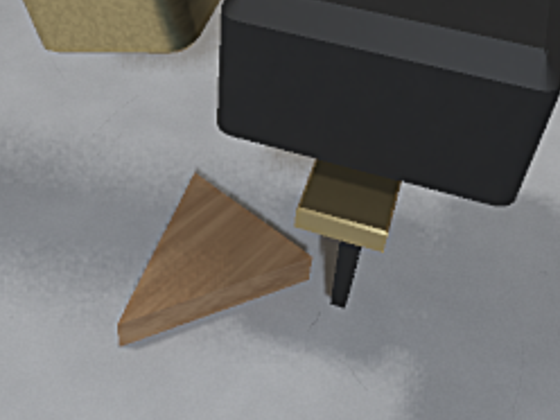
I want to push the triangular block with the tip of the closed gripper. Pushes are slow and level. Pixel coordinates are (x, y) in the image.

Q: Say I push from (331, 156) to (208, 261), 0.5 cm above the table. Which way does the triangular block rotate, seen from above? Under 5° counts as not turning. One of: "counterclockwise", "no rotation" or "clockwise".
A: no rotation
